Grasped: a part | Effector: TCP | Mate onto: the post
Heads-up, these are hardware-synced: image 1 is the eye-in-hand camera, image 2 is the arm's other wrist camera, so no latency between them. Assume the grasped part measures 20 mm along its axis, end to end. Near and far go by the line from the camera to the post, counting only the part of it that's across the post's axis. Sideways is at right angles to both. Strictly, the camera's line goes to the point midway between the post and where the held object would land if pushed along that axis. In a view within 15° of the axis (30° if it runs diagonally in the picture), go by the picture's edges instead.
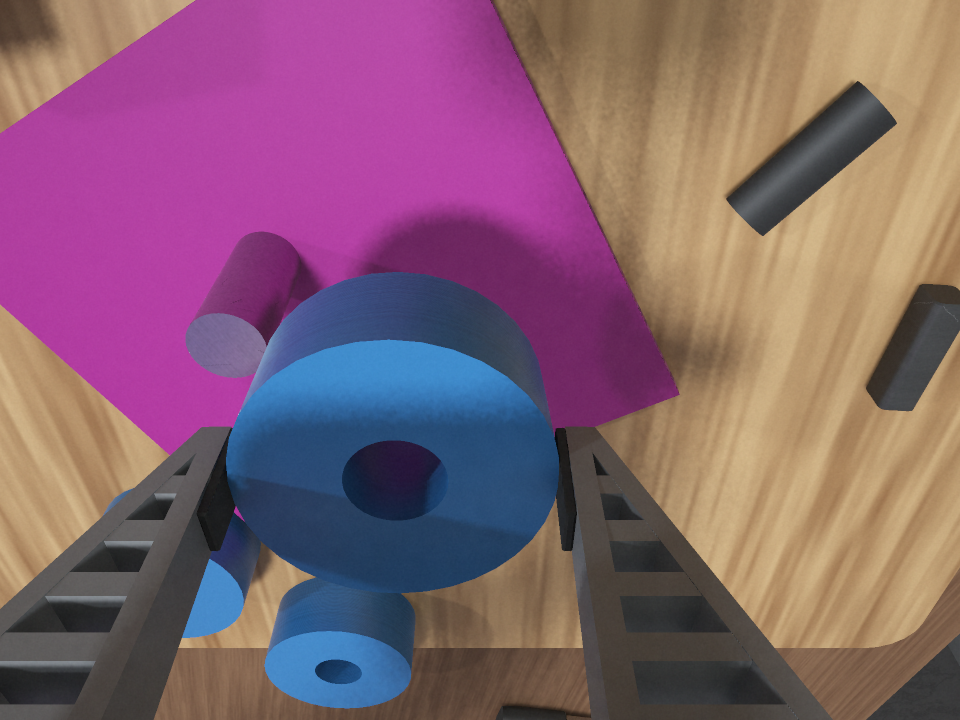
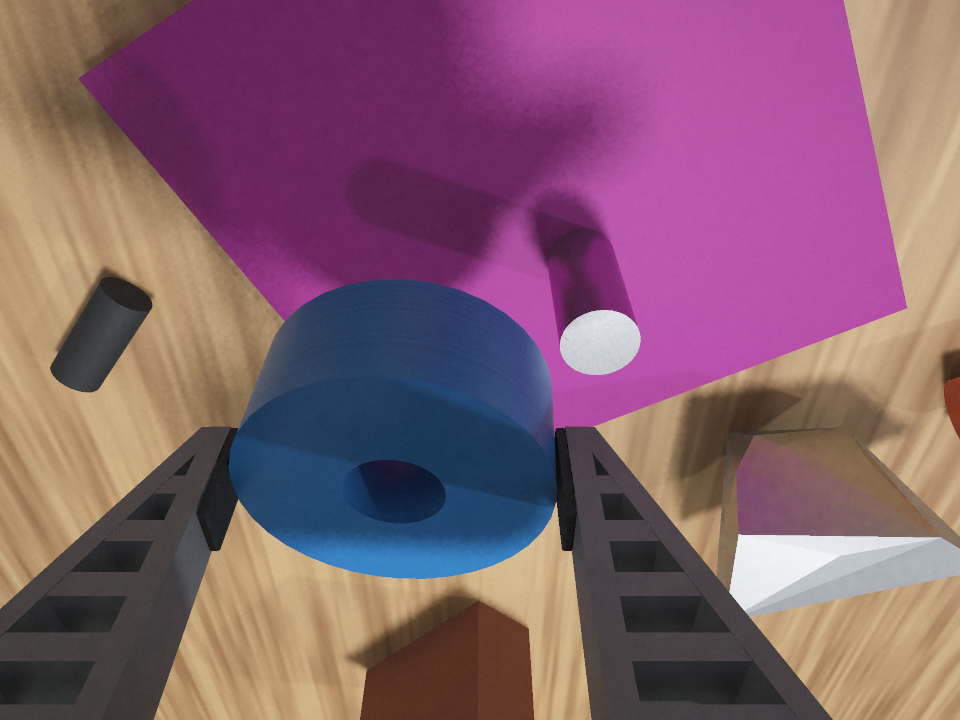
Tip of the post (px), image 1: [226, 346]
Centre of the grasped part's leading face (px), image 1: [403, 399]
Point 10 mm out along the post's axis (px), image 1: [209, 381]
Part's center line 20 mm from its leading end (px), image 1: [395, 481]
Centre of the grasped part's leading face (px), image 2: [409, 393]
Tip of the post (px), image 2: [600, 343]
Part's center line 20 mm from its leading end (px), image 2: [393, 492]
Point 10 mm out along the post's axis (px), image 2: [608, 378]
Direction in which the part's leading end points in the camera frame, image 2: [0.04, -0.67, 0.74]
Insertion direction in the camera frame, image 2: [0.00, -0.60, 0.80]
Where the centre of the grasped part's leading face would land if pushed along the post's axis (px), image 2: [416, 341]
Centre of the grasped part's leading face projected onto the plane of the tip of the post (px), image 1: [409, 348]
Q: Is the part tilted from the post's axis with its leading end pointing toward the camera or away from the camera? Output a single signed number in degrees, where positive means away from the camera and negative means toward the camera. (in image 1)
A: +6
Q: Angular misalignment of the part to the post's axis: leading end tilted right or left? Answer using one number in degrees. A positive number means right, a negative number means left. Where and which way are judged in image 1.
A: 0
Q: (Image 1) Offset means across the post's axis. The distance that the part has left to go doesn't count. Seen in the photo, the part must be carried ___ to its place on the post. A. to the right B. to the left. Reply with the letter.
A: B
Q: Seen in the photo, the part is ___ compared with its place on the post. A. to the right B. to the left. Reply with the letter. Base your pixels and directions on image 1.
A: A
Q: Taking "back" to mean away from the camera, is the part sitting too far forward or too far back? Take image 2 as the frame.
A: too far forward
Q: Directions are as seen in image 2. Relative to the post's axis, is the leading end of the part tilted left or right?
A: Right
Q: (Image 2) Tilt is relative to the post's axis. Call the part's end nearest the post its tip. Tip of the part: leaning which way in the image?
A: Right
